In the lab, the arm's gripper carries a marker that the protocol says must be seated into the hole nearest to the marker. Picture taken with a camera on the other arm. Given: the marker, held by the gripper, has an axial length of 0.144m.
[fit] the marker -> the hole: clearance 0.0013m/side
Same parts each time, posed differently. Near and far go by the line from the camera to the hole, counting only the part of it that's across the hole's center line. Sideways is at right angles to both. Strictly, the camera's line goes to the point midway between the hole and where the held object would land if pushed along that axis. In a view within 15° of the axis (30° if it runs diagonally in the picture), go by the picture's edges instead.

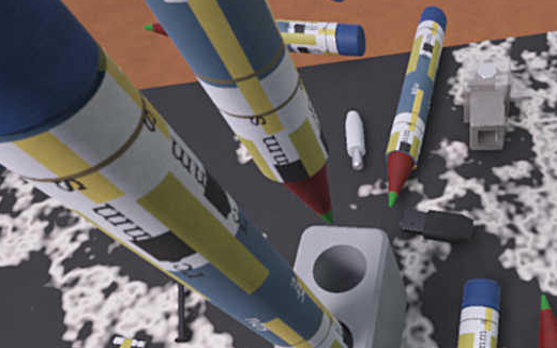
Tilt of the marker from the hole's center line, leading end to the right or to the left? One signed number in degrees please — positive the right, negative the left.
0
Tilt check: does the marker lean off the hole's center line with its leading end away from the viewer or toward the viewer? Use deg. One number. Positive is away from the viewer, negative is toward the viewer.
0
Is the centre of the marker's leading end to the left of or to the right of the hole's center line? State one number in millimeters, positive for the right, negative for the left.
+5.1
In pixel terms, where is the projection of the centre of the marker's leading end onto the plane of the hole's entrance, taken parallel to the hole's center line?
(352, 261)

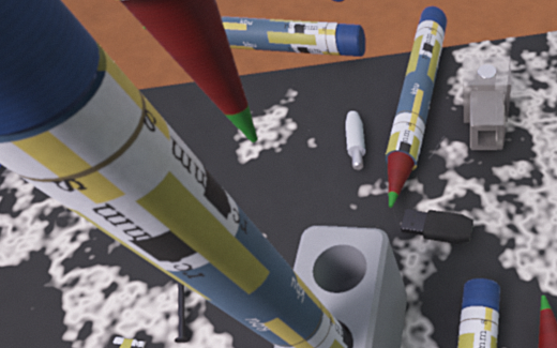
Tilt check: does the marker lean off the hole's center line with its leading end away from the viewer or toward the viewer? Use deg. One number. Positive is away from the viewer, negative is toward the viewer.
-14
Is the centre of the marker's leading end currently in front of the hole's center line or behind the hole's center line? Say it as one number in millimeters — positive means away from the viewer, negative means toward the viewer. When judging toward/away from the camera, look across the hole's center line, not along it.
-1.7
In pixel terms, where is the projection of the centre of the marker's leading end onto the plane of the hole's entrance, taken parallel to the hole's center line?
(339, 273)

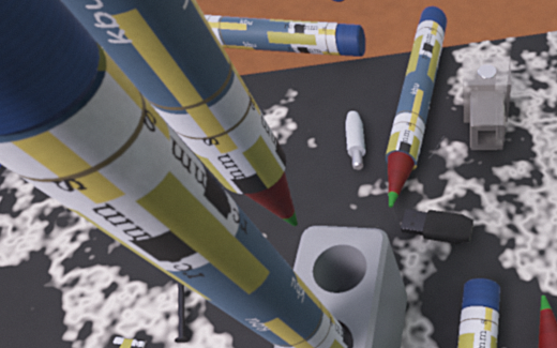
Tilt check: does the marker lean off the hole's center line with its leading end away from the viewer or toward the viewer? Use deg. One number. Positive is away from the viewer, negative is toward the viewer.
+3
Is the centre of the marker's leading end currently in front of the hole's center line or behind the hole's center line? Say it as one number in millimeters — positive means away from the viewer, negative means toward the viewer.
+8.4
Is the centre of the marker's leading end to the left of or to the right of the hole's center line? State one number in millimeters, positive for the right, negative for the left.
-4.2
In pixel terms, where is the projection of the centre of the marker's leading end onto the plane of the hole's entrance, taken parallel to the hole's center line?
(318, 257)

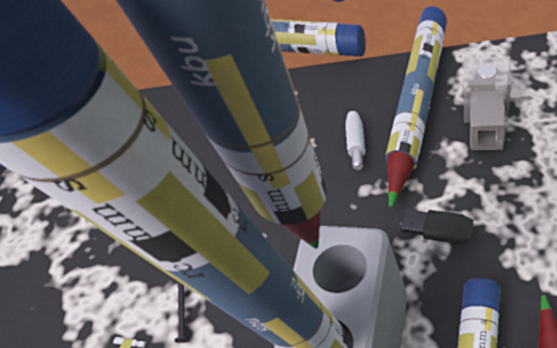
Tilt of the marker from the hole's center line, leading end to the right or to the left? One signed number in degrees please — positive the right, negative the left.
-4
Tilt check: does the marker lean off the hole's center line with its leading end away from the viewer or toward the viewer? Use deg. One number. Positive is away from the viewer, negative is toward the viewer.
+8
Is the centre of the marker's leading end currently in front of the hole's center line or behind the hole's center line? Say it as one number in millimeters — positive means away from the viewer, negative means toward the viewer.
-4.2
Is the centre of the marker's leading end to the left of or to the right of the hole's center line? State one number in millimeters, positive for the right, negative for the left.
-2.6
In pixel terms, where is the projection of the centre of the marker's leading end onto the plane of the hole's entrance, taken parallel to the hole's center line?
(338, 280)

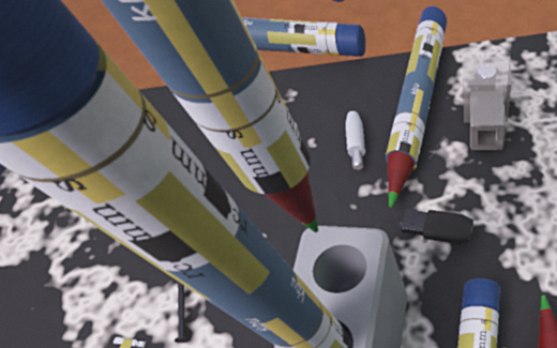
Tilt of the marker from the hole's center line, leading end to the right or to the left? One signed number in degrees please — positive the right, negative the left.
0
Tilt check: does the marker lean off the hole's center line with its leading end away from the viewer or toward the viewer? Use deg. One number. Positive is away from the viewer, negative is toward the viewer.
0
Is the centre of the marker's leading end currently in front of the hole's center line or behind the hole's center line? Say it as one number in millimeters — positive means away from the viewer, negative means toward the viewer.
0.0
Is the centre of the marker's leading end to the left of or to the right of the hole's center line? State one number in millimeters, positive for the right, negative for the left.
0.0
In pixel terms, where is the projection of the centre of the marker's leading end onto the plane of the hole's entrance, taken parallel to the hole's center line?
(339, 268)

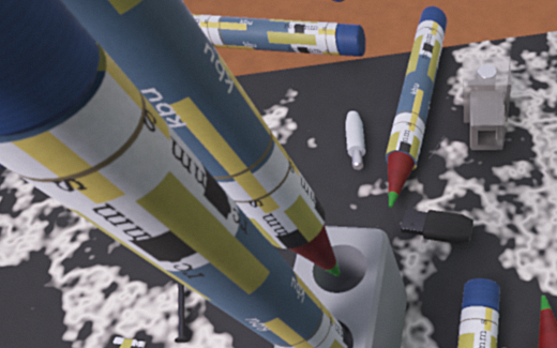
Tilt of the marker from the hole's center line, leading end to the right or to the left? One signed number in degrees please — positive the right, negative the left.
+4
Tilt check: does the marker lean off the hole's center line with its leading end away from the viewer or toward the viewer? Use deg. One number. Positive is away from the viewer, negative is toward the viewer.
-6
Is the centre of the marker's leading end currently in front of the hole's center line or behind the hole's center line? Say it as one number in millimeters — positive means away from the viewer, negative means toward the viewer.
-7.1
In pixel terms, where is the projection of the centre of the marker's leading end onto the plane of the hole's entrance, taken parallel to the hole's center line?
(345, 285)

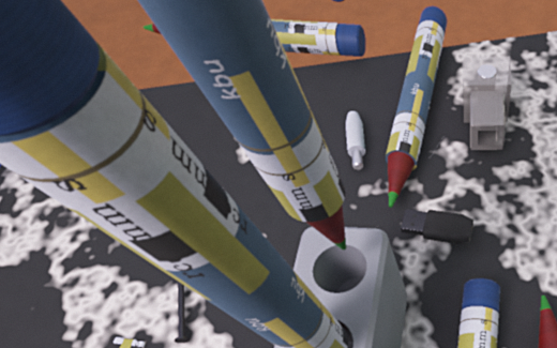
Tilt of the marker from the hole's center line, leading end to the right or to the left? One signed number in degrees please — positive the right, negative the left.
0
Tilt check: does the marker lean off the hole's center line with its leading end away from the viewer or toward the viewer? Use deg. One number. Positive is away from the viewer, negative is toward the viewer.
0
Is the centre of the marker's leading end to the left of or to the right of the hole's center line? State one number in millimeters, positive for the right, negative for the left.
+4.8
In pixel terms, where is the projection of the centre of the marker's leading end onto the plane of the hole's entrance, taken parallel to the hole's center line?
(351, 262)

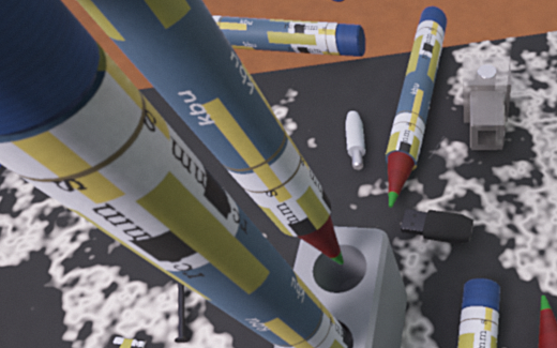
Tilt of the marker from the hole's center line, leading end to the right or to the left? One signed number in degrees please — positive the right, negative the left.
+4
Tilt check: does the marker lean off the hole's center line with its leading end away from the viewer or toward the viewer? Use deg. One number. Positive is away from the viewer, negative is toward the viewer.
-7
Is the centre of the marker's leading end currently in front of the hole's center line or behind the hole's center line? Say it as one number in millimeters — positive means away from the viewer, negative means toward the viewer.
+1.5
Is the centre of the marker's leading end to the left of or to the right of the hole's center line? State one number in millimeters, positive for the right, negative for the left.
+1.7
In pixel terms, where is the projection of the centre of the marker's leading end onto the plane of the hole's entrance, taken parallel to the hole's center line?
(342, 263)
